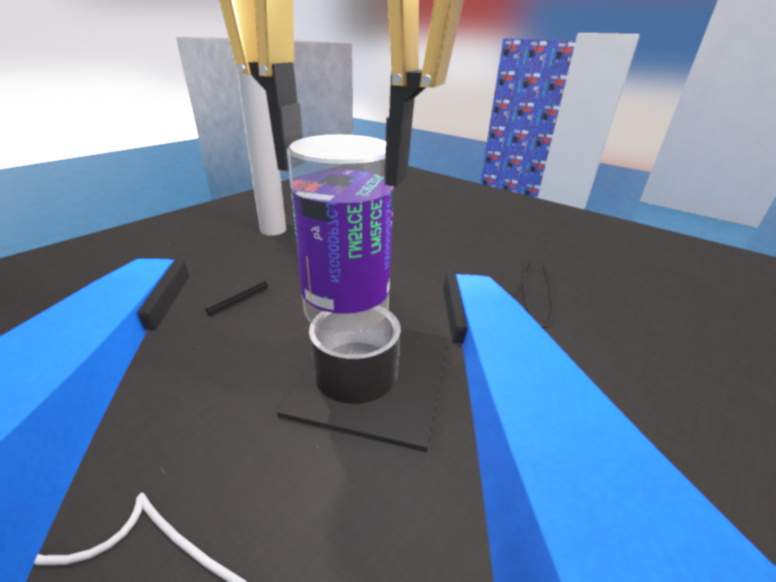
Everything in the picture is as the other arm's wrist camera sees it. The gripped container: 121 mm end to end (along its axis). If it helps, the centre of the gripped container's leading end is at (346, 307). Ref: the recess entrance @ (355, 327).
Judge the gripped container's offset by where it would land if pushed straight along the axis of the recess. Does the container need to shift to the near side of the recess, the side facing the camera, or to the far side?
far
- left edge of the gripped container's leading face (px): (306, 309)
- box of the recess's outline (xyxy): [316, 305, 393, 353]
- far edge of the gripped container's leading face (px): (346, 287)
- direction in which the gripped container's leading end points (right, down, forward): [-0.03, 0.84, 0.54]
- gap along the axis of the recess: 35.0 mm
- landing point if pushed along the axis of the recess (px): (347, 342)
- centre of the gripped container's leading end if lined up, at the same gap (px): (354, 293)
